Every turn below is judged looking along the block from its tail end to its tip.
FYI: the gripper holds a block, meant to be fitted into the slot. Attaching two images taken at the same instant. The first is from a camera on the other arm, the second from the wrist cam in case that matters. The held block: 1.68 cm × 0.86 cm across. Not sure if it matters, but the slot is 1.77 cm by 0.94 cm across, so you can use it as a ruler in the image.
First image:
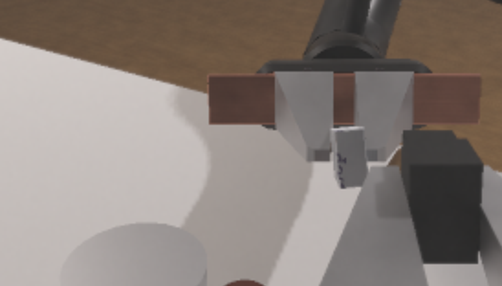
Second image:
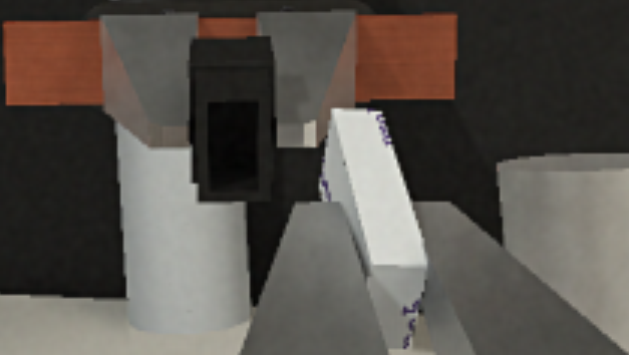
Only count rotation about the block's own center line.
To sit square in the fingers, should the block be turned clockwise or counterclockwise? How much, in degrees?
6 degrees counterclockwise
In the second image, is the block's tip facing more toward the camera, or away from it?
Away
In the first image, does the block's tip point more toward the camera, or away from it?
Toward
